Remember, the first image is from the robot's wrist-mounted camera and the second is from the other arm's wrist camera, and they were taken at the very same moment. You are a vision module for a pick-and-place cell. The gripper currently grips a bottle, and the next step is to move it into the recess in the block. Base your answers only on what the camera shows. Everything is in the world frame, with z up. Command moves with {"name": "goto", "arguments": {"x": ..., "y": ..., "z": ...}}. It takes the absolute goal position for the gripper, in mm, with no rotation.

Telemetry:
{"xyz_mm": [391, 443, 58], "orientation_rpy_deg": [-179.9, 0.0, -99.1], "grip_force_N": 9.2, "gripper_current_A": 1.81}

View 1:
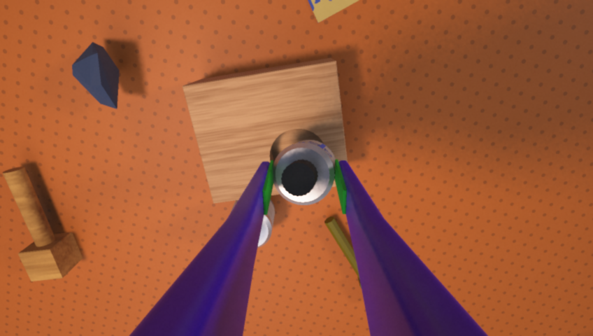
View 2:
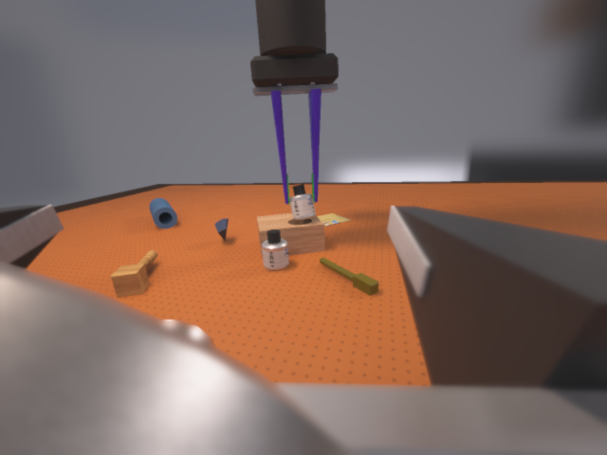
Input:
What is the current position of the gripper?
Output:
[391, 443, 58]
